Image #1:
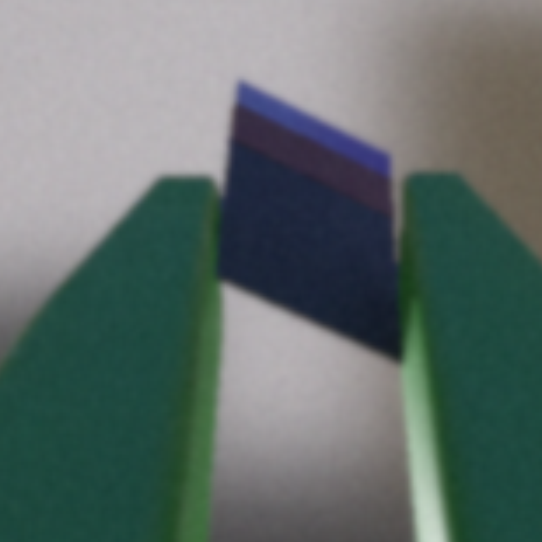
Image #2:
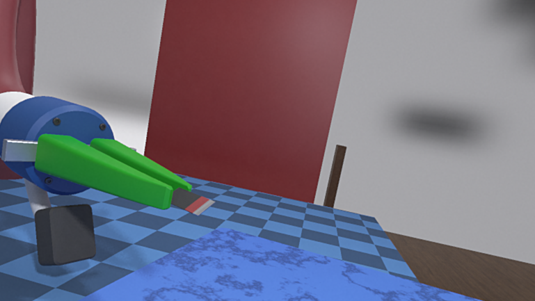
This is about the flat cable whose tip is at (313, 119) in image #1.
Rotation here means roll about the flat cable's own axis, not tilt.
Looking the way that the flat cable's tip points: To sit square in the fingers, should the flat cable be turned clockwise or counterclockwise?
counterclockwise
